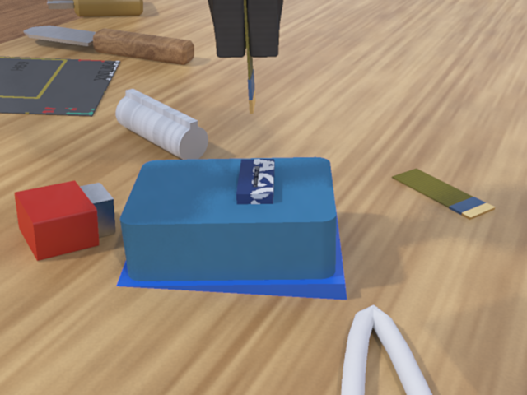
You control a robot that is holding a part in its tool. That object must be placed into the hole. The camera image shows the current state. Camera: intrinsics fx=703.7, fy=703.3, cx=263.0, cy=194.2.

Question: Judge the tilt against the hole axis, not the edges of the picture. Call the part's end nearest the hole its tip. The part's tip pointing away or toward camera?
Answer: toward

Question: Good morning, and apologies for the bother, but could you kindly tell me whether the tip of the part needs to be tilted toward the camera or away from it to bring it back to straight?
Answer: Away

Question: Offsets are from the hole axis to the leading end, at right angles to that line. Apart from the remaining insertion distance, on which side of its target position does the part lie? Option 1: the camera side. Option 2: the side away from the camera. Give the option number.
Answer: 1

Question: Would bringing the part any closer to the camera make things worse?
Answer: Yes
